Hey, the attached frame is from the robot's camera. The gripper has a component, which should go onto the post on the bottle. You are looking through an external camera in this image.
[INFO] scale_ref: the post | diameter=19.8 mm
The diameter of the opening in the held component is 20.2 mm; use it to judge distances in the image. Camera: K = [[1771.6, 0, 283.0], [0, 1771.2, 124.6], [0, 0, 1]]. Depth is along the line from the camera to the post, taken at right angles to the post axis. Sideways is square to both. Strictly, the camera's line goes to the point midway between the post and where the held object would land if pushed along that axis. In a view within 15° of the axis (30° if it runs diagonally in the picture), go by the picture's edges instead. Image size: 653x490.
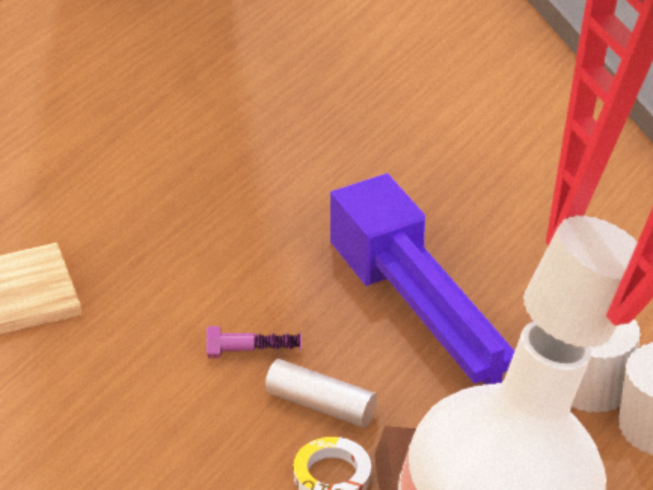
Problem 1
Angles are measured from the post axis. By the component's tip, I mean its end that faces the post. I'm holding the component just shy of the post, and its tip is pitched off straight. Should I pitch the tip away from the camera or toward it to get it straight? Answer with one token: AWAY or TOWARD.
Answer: AWAY

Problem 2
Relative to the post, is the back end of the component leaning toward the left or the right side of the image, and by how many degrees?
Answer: Toward the right side, 6 degrees
